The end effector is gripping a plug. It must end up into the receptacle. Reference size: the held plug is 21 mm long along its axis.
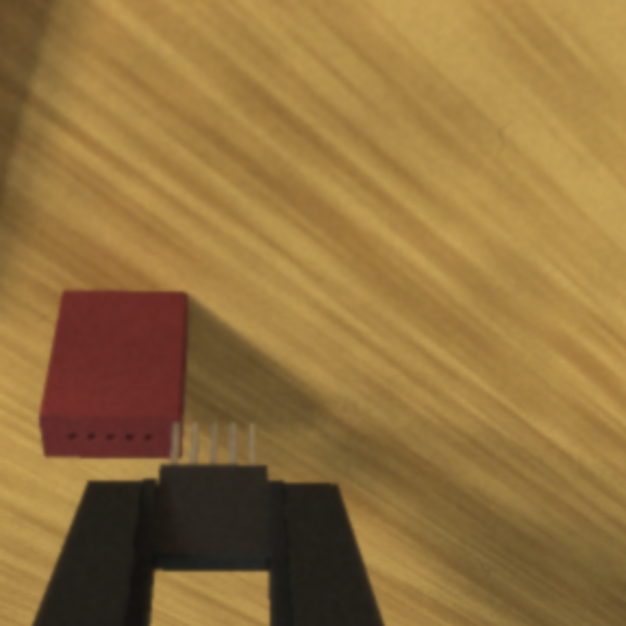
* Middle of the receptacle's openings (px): [111, 437]
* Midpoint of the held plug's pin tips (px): [214, 425]
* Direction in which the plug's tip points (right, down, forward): [-0.02, -0.67, 0.74]
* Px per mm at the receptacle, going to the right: 7.5
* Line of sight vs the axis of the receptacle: 50 degrees
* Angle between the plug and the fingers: 11 degrees

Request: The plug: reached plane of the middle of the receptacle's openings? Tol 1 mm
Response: Yes
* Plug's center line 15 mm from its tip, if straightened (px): [212, 519]
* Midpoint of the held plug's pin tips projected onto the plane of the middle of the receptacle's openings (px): [214, 424]

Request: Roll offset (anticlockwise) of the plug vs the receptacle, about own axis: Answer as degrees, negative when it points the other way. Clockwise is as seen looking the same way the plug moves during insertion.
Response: 0

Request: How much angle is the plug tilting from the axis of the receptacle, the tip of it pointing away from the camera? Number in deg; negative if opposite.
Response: -1

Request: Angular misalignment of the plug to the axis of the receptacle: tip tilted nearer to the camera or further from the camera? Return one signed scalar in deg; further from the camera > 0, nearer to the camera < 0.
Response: -1

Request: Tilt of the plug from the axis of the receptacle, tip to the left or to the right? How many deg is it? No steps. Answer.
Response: 0 degrees

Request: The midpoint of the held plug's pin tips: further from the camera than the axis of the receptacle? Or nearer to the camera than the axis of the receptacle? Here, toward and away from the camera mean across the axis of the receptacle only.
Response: Nearer

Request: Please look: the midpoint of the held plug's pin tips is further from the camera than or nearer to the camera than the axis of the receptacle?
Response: Nearer
